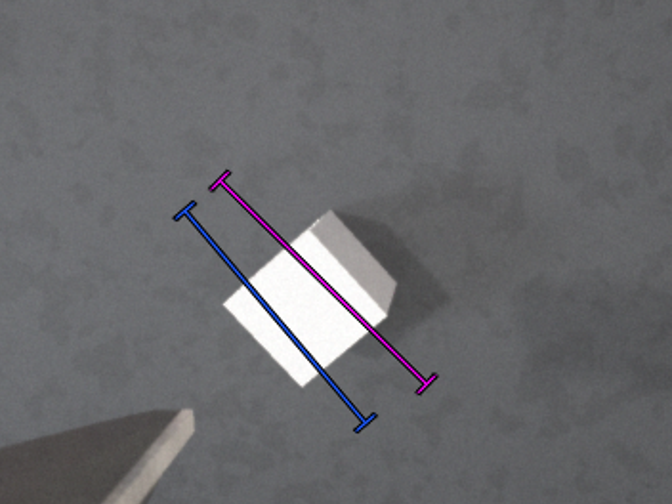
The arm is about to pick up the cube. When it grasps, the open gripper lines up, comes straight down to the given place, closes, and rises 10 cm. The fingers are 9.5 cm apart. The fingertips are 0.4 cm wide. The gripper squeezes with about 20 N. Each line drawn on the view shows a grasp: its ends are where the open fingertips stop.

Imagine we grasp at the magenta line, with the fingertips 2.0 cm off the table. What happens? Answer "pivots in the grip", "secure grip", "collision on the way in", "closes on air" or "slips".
secure grip
